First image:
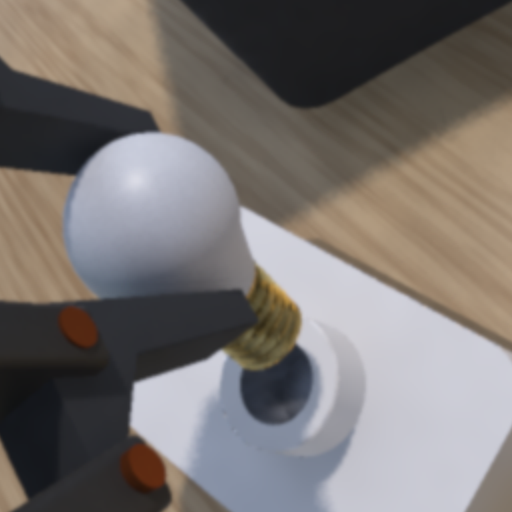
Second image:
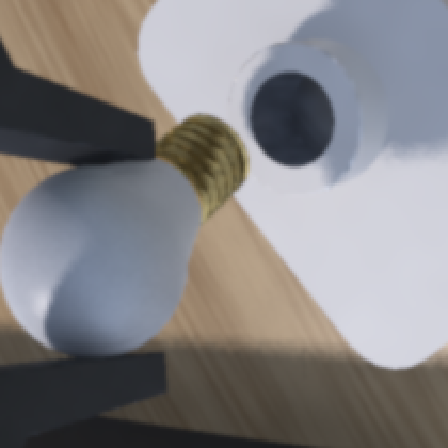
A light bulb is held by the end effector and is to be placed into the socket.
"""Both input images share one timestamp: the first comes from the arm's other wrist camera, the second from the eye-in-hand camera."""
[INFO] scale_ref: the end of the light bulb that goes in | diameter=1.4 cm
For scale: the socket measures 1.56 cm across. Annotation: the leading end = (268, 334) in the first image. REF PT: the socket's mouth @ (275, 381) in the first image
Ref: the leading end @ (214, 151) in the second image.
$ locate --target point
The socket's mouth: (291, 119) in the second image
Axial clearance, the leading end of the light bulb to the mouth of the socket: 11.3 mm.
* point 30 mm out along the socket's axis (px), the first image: (162, 352)
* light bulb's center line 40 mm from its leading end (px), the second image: (44, 308)
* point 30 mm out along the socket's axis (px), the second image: (180, 145)
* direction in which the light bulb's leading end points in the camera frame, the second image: [0.38, -0.58, 0.72]
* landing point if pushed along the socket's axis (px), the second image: (252, 141)
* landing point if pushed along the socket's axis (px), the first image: (305, 346)
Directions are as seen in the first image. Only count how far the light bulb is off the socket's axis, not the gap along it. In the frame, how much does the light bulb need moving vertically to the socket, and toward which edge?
7.3 mm, toward the bottom edge
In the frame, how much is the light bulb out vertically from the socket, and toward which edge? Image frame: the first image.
7.3 mm, toward the top edge
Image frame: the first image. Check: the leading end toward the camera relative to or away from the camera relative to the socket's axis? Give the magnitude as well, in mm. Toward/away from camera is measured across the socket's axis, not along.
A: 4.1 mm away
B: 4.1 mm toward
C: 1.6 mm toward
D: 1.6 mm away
B
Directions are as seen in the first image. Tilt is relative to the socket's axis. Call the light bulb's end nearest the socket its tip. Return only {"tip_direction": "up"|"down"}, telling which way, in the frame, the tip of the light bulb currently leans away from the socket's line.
{"tip_direction": "down"}
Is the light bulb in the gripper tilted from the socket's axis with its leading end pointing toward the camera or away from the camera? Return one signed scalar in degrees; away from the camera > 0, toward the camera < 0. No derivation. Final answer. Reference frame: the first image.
-9
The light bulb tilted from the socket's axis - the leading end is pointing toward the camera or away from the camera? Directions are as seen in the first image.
toward
